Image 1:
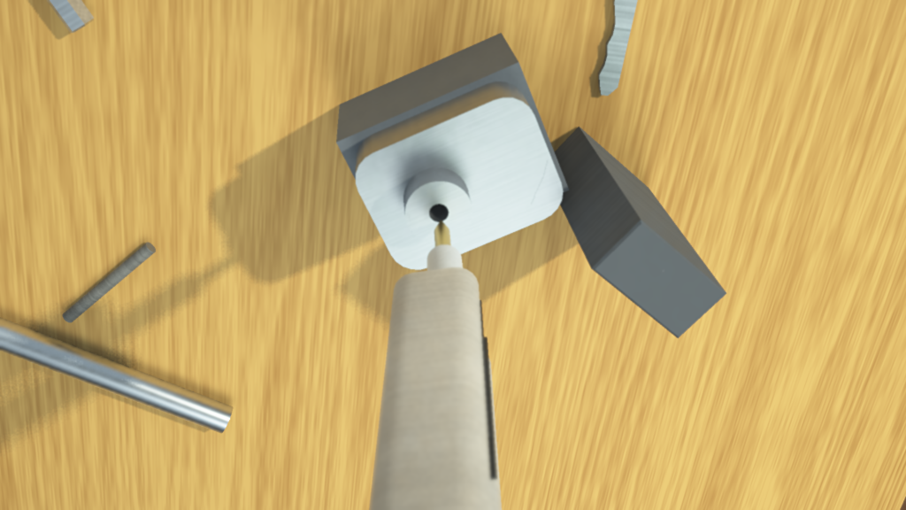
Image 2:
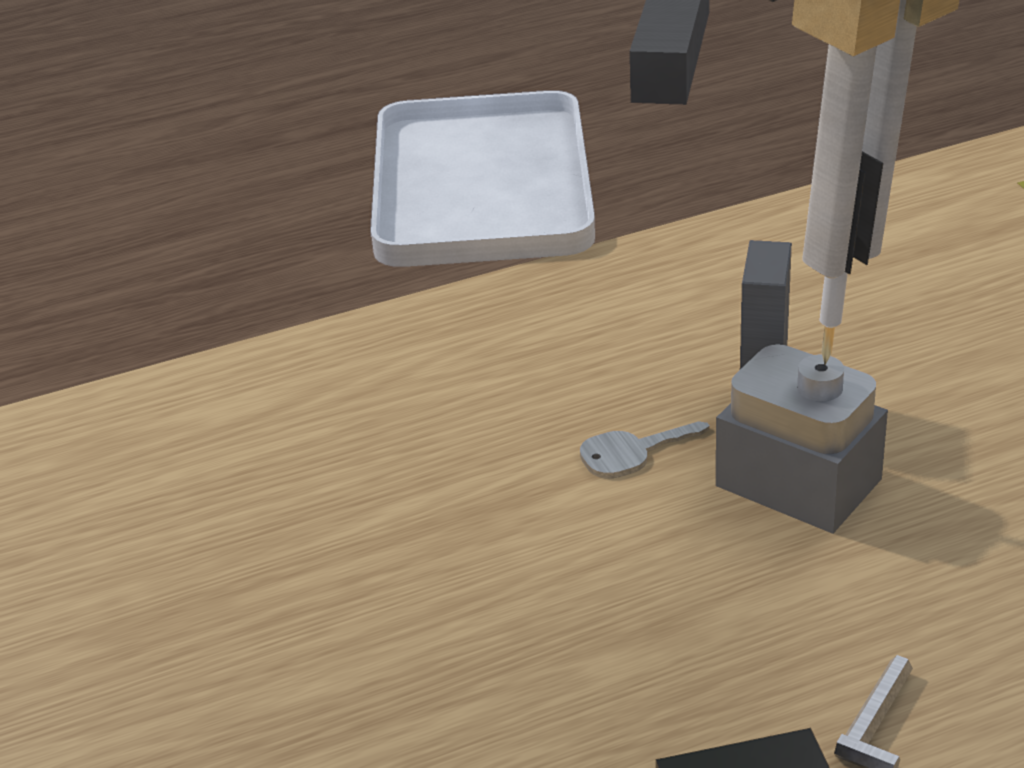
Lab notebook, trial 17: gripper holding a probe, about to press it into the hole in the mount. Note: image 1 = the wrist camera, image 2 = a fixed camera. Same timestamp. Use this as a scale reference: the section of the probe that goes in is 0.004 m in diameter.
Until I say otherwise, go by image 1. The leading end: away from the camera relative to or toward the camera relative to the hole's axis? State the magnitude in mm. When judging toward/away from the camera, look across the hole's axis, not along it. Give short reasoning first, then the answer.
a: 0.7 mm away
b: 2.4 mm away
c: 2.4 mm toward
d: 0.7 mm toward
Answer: Image 1: leading end at (441, 221), hole at (438, 212)
Image 2: leading end at (825, 364), hole at (821, 367)
Let g be the gap along the axis, d the offset away from image 1's camera, and s the offset to the right in image 1
s ≈ 0.2 mm
In image 1 it looks 2.2 mm out along the axis: 0.41 g + 0.91 d = 2.2
In image 2 it looks 1.2 mm out along the axis: 0.81 g + 0.44 d + 0.38 s = 1.2
Solving: g = 0.1 mm, d = 2.4 mm
So: b
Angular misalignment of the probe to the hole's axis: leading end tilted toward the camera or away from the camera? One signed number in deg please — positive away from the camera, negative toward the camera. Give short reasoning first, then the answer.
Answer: If it were straight, the probe would be seen about 25° from end-on
It's seen about 26° from end-on
Its tail end leans 26 - 25 = 1° away from the camera, so its leading end points toward the camera
So: -1
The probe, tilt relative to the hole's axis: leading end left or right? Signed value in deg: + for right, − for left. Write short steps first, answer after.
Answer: Leading end at (441, 221)
20 mm back along its center line: (444, 257)
If it were straight, that would be at (447, 255)
The difference has a component of 3.6 px left
At about 4.15 px/mm, that's 3.6 / 4.15 = 0.9 mm
Its tail end leans asin(0.9 / 20) = 3° that way, so its leading end points right
So: 3
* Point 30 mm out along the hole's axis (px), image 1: (448, 265)
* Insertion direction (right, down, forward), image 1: [-0.09, -0.44, 0.89]
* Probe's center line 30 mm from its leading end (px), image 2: (832, 300)
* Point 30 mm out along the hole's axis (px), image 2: (824, 303)
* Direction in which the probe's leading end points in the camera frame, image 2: [0.01, 0.80, 0.60]
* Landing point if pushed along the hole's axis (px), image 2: (825, 365)
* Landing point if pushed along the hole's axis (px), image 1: (441, 221)
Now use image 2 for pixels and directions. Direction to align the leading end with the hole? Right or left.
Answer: Left
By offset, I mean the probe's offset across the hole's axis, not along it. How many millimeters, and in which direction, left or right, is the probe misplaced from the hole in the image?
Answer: 1.4 mm, right
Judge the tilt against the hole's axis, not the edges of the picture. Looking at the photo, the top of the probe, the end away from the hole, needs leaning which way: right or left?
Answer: left
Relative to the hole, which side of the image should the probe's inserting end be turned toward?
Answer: Right
